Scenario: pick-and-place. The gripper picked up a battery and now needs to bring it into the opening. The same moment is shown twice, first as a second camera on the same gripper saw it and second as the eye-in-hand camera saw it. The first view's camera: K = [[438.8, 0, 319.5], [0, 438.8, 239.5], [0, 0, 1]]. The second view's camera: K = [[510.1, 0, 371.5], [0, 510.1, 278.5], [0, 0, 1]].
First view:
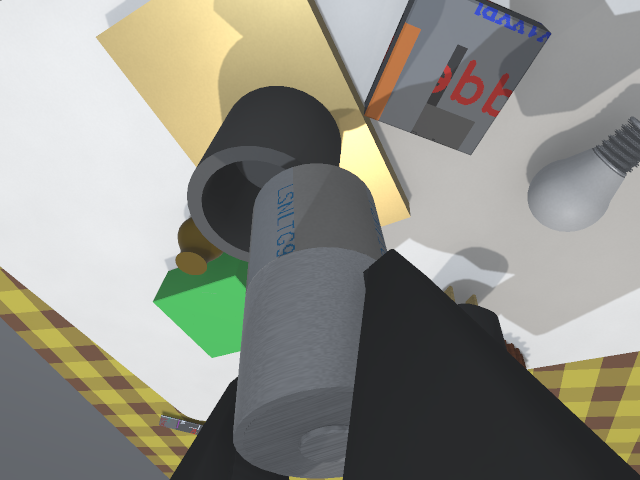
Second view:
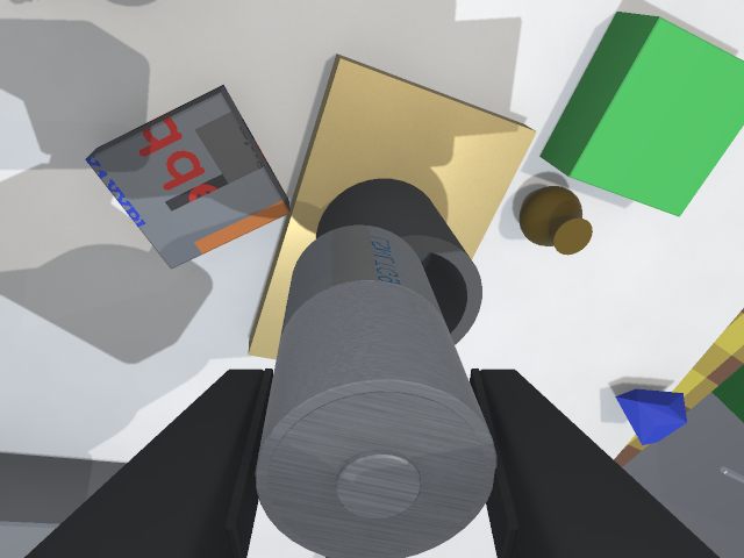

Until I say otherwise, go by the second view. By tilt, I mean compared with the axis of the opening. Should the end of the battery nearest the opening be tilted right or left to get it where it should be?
left
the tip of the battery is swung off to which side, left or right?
right
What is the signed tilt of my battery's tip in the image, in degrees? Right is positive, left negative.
4°
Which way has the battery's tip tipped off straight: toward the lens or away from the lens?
Away from the lens, by 8°.
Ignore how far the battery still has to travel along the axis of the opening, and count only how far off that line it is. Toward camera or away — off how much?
13.2 mm toward the camera.
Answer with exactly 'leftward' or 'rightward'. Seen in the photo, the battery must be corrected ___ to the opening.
rightward
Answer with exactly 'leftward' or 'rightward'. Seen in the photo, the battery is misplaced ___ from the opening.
leftward
